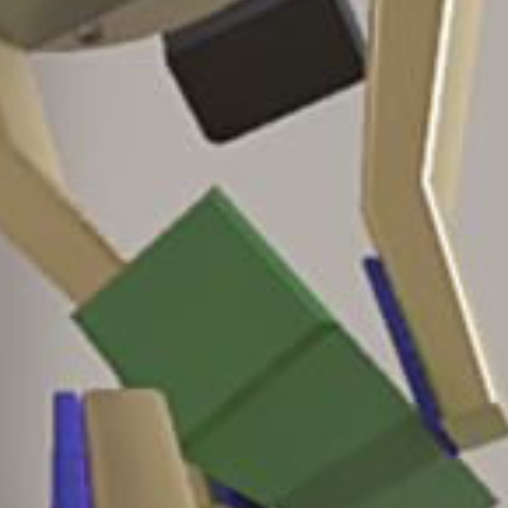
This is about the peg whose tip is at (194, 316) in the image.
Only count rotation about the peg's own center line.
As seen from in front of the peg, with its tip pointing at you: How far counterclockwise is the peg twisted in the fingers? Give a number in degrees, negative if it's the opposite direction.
20
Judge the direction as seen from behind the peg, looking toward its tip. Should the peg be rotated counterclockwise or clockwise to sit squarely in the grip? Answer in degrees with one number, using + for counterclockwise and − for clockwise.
20
